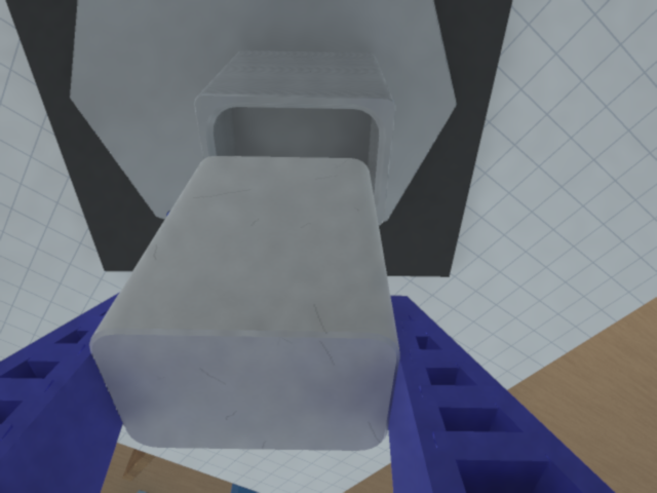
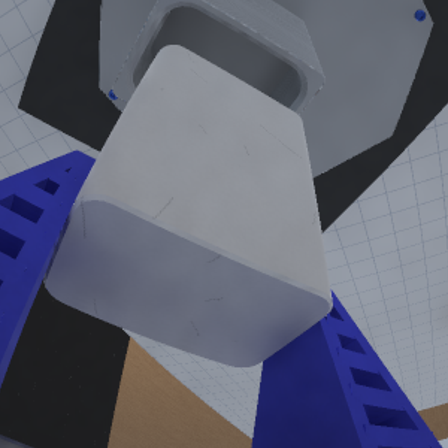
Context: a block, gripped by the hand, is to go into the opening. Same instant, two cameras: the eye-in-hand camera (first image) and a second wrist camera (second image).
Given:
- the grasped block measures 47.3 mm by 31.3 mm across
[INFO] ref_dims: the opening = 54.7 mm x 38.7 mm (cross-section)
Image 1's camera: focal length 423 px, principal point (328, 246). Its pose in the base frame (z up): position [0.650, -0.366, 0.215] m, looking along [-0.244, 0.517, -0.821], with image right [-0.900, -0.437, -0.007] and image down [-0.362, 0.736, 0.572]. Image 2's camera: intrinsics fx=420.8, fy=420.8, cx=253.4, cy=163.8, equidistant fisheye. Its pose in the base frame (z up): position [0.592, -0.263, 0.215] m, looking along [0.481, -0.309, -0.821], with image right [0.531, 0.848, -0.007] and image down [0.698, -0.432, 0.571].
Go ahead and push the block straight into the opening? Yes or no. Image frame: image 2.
Yes. It's lined up and straight, so slide it straight in.
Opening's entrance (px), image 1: (296, 167)
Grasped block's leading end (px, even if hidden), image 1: (285, 206)
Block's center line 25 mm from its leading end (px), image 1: (276, 257)
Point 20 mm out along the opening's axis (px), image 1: (292, 194)
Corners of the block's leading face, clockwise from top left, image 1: (198, 156), (368, 159), (361, 250), (213, 247)
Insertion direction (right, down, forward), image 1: [0.01, -0.57, 0.82]
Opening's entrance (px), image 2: (215, 84)
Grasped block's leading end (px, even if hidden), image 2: (213, 120)
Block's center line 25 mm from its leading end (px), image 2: (204, 170)
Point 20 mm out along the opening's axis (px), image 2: (209, 110)
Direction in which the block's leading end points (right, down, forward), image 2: [0.01, -0.57, 0.82]
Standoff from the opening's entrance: 26.1 mm
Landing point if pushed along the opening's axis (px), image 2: (220, 84)
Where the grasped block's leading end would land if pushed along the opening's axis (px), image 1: (292, 169)
